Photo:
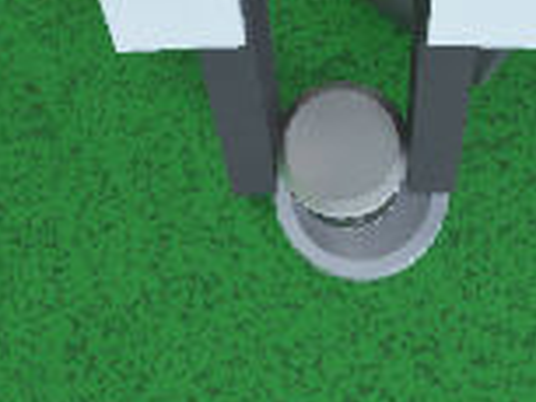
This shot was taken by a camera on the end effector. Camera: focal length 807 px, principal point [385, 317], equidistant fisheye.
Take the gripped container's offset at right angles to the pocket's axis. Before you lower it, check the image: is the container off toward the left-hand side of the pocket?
Yes
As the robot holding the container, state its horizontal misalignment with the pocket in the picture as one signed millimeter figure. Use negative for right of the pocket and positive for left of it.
+2.6 mm
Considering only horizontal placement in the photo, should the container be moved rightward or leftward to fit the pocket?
It should be moved rightward.
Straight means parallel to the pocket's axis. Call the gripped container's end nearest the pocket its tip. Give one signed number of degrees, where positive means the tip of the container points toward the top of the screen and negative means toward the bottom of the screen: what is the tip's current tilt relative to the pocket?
3
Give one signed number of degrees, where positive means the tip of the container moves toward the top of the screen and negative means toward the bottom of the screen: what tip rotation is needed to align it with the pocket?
-3
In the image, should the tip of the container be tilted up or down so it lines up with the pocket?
down
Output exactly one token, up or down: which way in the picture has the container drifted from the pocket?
up
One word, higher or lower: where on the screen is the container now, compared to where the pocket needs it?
higher
